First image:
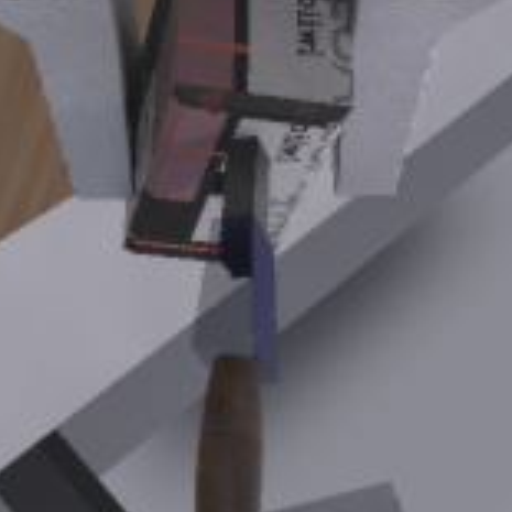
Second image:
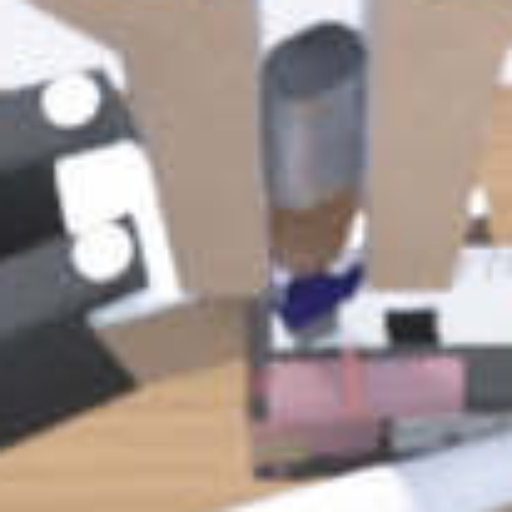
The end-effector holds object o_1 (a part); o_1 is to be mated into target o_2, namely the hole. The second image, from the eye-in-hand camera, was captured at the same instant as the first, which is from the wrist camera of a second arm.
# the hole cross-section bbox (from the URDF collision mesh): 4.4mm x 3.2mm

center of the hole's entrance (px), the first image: (231, 185)
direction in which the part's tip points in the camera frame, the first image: [0.04, -0.87, 0.49]
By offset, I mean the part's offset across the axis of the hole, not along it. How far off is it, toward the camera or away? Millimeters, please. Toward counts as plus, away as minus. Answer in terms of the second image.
+1.0 mm
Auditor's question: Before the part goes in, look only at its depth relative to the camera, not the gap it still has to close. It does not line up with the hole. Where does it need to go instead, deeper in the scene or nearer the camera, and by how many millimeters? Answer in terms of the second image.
Deeper in the scene, 1.0 mm
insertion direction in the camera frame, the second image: [-0.05, 0.37, 0.93]
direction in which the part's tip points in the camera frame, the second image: [-0.05, 0.34, 0.94]
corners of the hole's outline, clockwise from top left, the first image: (218, 171), (254, 175), (243, 198), (209, 194)
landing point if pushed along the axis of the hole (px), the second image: (311, 332)
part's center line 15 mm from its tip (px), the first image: (238, 315)
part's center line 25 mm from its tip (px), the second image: (312, 226)
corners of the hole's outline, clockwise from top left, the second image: (384, 309), (438, 308), (439, 345), (386, 346)
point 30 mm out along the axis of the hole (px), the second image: (431, 186)
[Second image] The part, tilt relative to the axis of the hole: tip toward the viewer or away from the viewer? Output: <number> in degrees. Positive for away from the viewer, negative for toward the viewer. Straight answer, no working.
+2
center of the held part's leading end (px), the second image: (311, 328)
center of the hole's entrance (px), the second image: (412, 327)
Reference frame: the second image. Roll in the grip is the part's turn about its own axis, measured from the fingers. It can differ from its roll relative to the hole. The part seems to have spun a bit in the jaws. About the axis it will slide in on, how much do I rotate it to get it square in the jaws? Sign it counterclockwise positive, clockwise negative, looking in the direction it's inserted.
-28°
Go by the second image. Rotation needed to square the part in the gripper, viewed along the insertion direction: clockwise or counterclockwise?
Clockwise
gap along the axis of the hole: 0.9 mm
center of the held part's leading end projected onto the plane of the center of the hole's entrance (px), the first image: (249, 138)
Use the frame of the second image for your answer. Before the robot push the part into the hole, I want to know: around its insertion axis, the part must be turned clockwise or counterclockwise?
Clockwise
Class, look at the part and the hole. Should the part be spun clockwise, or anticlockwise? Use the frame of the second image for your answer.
clockwise
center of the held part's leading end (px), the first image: (248, 148)
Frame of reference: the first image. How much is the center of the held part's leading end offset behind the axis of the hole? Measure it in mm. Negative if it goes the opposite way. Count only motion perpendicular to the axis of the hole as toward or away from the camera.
-8.2
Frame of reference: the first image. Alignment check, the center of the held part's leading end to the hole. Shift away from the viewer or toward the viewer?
away
